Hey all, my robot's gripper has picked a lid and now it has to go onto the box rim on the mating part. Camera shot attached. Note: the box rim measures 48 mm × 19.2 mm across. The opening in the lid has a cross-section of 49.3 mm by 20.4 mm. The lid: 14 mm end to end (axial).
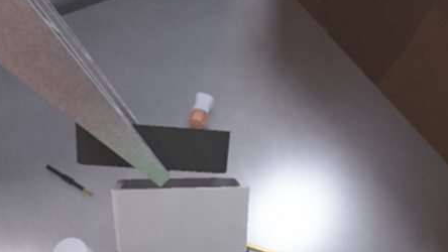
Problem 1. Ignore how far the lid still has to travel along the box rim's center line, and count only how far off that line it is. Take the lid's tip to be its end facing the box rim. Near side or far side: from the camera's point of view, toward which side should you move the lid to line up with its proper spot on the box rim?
Near side

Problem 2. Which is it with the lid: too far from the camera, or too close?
Too far from the camera, 7.2 mm.

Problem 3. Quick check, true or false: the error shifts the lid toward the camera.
False

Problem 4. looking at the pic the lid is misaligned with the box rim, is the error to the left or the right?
to the left

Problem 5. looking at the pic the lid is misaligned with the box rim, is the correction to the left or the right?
to the right

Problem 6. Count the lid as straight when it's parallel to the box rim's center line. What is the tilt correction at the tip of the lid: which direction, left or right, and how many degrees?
Right, 5°

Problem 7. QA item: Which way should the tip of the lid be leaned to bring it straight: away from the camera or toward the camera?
The tip should be leaned 3° away from the camera.

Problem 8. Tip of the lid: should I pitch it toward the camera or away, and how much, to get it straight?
Away, 3°
